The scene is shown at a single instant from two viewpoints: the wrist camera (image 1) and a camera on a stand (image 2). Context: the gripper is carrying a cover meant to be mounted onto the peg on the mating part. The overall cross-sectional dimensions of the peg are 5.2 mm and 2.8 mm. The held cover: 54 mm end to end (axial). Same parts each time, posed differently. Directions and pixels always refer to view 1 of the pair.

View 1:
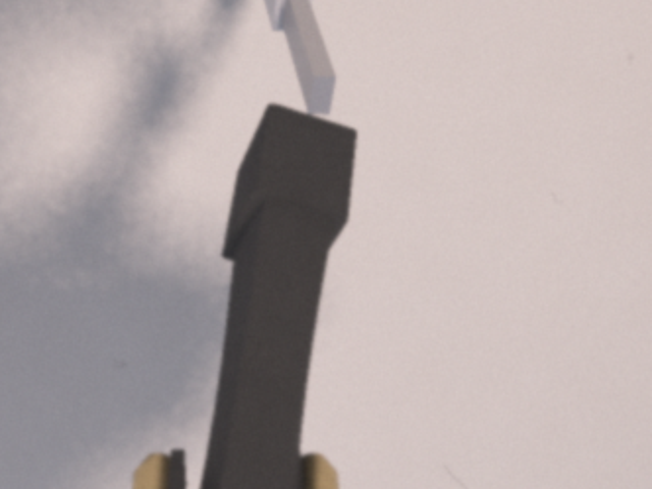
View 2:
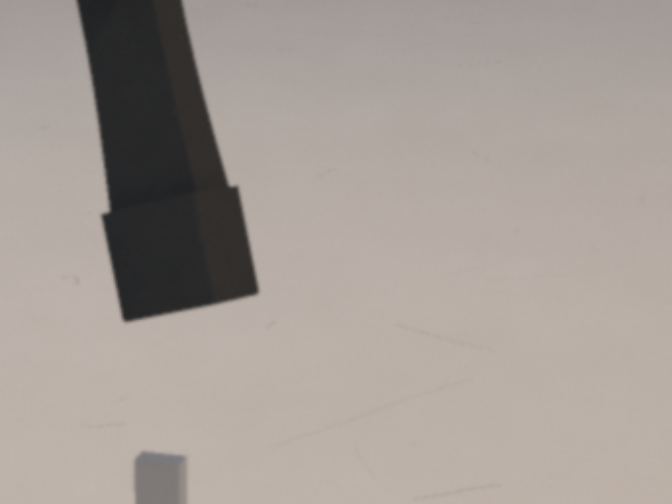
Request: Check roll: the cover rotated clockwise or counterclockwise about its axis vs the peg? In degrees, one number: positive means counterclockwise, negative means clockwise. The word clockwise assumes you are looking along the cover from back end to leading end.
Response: -12
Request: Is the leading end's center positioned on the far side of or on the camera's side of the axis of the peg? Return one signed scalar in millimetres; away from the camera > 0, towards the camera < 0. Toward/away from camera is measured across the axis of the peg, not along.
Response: -4
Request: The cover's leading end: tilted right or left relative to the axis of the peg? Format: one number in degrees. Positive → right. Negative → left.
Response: +17
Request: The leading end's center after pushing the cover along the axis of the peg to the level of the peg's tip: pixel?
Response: [277, 80]
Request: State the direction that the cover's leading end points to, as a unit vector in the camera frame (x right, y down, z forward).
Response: [0.14, -0.83, 0.53]

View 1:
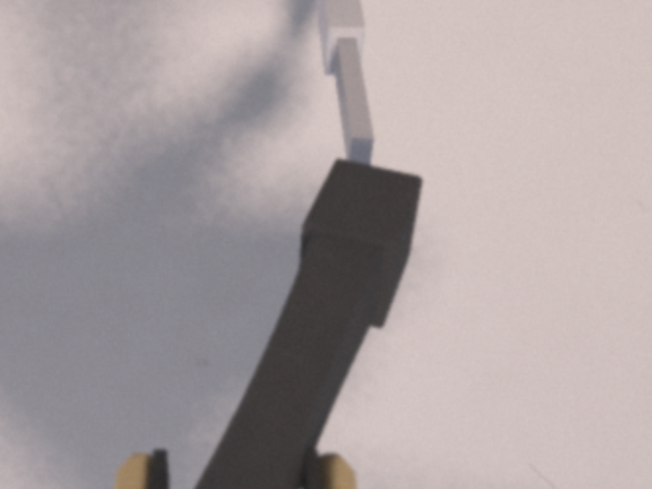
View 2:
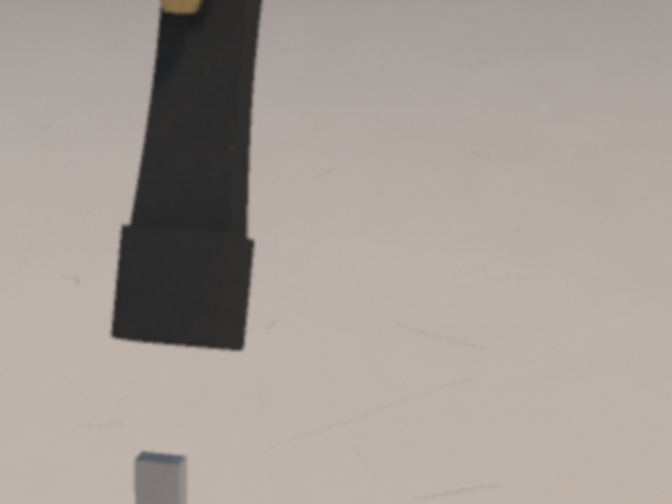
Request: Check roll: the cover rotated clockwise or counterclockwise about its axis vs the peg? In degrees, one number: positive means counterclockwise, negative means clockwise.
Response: 0
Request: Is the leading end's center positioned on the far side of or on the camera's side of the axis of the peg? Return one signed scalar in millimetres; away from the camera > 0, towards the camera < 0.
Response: -2
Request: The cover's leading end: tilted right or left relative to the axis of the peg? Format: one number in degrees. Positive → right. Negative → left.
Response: +20
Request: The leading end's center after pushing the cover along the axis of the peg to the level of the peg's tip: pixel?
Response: [362, 141]
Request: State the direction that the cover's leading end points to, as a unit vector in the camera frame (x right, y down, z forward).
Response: [0.35, -0.67, 0.66]

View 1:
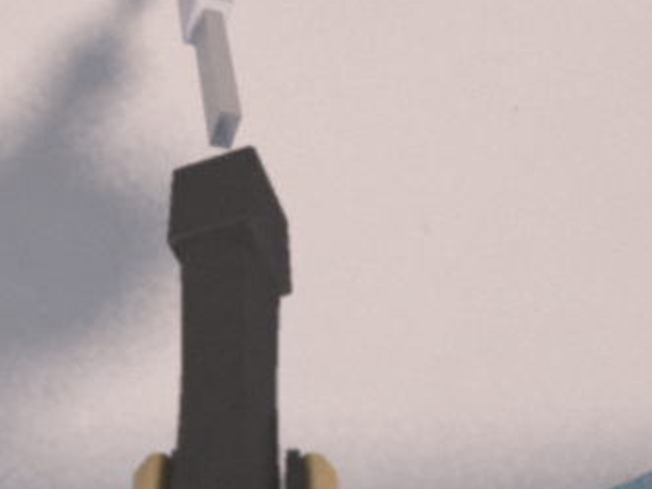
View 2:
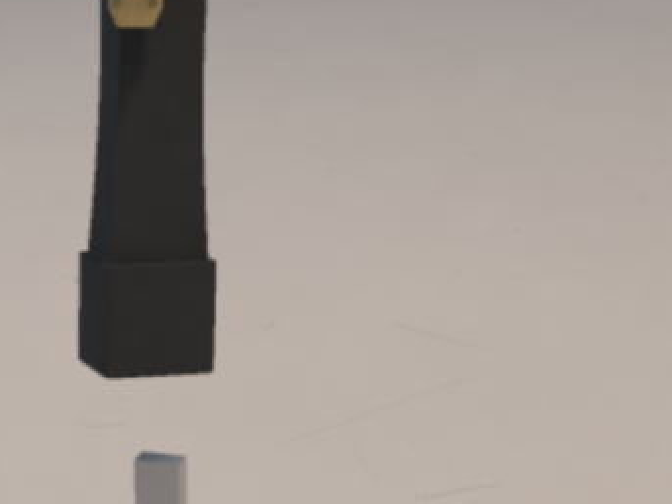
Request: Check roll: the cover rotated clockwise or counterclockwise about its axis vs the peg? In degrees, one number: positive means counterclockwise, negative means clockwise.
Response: +38
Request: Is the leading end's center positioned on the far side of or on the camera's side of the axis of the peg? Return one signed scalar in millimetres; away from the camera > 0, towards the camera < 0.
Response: +2
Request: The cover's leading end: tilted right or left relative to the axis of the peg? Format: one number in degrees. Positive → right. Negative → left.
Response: +6
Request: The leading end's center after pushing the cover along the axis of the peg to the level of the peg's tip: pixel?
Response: [222, 141]
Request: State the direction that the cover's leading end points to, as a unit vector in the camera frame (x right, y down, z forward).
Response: [0.00, -0.71, 0.70]

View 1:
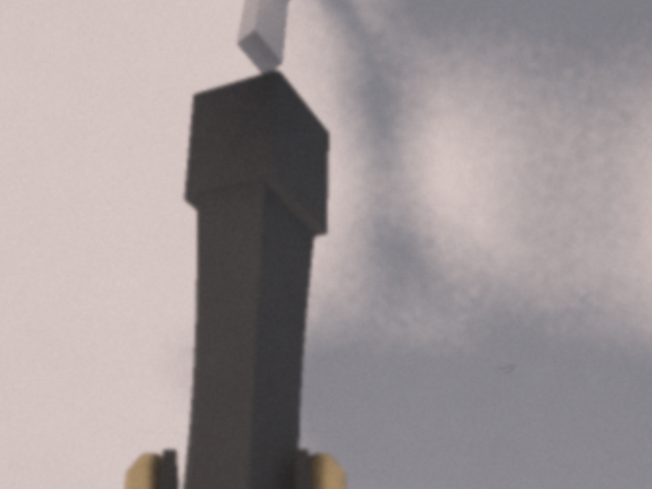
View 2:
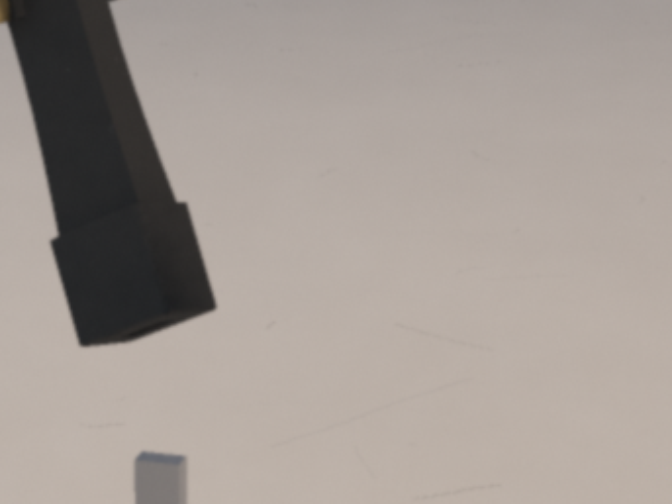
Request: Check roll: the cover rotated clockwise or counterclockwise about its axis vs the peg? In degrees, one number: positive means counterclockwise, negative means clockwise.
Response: -13
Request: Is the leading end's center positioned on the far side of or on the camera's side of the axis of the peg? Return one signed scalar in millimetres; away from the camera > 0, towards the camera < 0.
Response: 0
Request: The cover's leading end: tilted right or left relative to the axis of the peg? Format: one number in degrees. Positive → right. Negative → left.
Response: -4
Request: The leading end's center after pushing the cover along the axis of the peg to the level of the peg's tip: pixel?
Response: [269, 55]
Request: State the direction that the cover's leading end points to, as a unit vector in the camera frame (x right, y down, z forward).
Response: [0.06, -0.92, 0.38]

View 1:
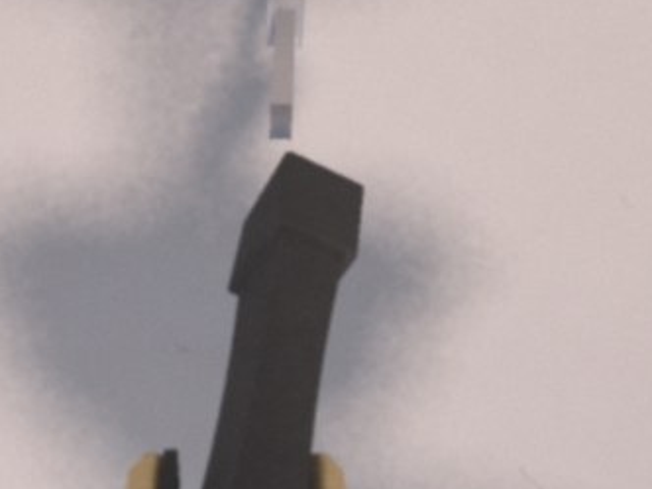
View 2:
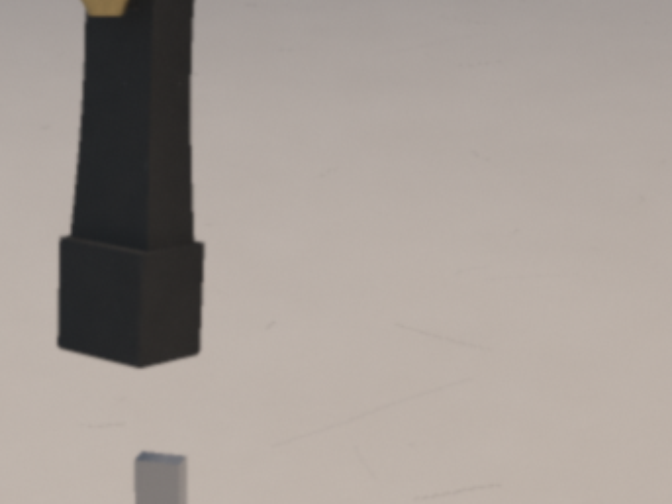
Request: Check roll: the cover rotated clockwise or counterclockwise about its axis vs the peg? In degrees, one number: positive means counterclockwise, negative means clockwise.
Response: -24
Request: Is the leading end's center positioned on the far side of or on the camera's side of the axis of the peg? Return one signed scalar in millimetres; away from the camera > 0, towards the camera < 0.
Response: +3
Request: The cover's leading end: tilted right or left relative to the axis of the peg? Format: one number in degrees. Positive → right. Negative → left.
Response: +6
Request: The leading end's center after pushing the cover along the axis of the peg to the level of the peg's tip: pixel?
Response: [303, 140]
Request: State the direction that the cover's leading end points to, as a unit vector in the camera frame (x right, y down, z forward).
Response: [0.16, -0.69, 0.71]

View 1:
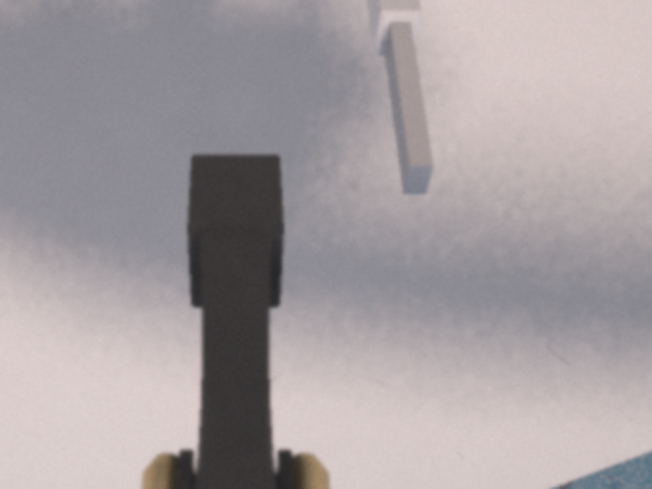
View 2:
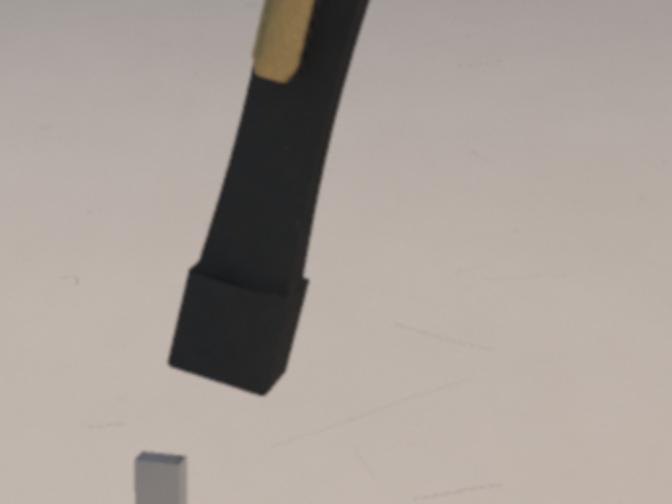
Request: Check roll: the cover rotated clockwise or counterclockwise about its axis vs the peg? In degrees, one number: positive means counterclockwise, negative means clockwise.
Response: 0
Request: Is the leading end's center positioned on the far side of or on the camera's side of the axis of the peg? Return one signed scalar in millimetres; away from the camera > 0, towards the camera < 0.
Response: -4
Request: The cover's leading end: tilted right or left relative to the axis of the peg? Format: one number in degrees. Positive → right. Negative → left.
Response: -1
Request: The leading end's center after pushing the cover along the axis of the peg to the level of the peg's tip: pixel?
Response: [235, 175]
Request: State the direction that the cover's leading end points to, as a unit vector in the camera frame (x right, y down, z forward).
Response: [0.00, -0.71, 0.70]
